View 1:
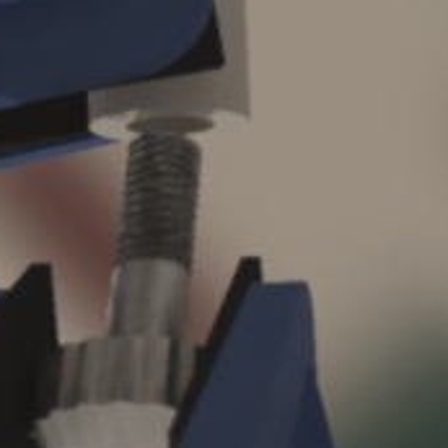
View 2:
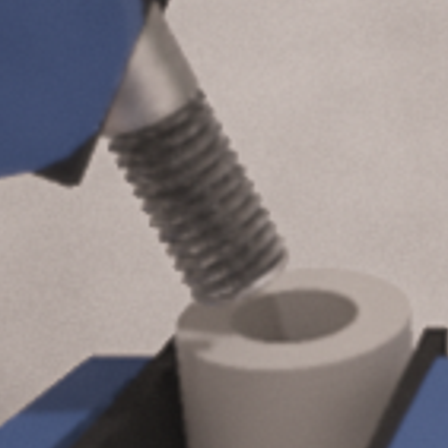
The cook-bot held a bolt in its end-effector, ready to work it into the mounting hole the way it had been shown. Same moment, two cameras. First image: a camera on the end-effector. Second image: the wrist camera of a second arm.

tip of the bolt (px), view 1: (165, 148)
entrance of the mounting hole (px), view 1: (170, 126)
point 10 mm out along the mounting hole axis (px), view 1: (173, 216)
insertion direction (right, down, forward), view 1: [-0.07, -0.97, 0.22]
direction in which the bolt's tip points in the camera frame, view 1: [-0.01, -0.83, 0.55]
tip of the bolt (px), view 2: (243, 278)
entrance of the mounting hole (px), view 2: (294, 315)
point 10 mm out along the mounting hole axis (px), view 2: (284, 193)
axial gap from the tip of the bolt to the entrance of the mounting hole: 3.2 mm
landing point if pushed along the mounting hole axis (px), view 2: (247, 317)
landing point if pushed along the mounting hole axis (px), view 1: (164, 119)

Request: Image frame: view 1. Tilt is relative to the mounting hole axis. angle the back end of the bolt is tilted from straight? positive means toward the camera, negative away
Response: +20°

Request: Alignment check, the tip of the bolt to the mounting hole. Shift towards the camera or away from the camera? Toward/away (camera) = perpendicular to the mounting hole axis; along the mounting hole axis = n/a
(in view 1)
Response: away

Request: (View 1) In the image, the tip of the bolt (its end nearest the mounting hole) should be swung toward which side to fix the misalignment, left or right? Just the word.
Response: left

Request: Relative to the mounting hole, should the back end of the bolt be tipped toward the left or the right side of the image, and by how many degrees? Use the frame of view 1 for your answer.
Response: Toward the right side, 6 degrees

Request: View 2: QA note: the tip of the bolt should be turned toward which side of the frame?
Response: Left

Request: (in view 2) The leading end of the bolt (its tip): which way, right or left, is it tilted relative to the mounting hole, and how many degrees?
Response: Right, 21°
